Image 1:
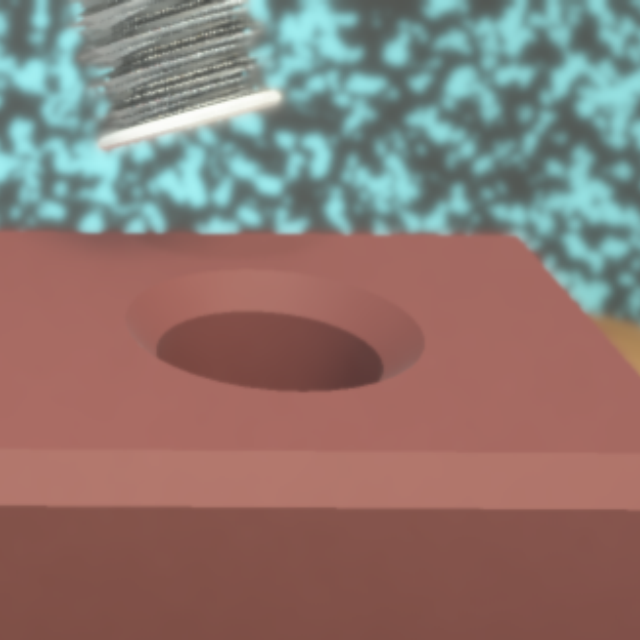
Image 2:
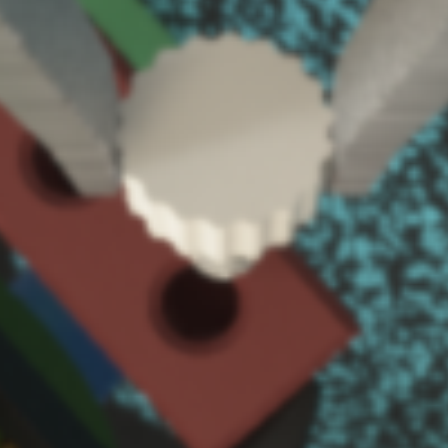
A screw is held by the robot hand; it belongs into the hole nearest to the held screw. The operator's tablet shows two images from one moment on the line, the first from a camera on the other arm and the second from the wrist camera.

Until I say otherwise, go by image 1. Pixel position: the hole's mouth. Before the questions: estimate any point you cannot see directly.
(273, 325)
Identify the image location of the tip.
(189, 129)
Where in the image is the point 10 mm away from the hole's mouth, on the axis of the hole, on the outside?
(296, 159)
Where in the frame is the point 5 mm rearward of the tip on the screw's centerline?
(171, 46)
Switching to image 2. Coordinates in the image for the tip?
(224, 243)
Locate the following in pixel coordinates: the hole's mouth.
(199, 303)
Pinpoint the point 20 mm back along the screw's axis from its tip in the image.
(224, 190)
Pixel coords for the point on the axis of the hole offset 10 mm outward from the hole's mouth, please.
(193, 308)
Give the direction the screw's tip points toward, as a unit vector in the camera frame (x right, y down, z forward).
[0.00, 0.38, 0.93]
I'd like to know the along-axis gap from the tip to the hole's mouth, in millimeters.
8.5
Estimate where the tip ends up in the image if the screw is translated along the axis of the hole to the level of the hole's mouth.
(228, 242)
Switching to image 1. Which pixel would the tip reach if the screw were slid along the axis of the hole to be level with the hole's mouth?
(176, 258)
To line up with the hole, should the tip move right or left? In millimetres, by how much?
6.3 mm right
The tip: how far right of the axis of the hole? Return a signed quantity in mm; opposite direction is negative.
-6.3
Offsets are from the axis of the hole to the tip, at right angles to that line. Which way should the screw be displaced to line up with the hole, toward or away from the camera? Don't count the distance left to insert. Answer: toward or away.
toward
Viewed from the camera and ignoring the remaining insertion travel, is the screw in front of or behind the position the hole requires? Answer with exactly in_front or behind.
behind
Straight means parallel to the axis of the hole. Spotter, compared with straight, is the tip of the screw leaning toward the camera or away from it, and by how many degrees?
Toward the camera, 16.2°
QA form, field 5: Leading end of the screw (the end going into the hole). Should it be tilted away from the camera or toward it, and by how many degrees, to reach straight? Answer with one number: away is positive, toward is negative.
16.2°
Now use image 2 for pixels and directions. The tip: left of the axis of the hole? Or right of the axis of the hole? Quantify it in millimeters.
4.9 mm right
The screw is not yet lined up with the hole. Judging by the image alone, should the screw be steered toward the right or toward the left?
Toward the left
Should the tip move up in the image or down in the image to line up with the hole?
Down
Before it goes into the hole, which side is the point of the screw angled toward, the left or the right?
It's angled toward the left.
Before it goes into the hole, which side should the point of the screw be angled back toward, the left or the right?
It should be angled back toward the right.
